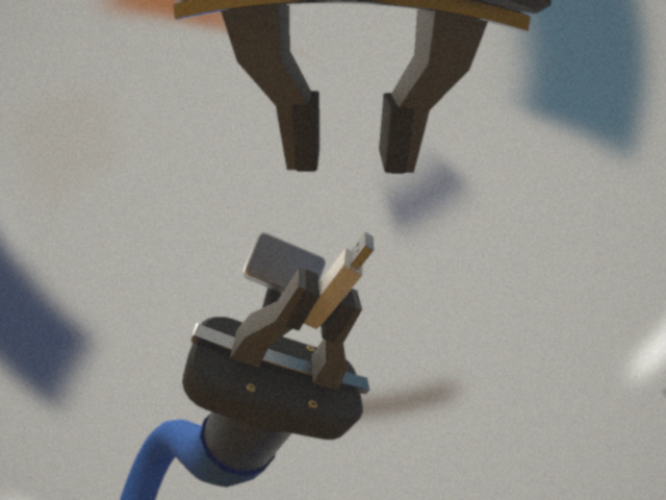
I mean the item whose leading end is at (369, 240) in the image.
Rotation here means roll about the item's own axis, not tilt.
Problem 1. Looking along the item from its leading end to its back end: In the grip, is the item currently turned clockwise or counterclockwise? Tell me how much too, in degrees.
clockwise, 6.5°
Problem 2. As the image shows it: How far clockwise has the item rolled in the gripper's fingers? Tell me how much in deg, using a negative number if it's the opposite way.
+6.5
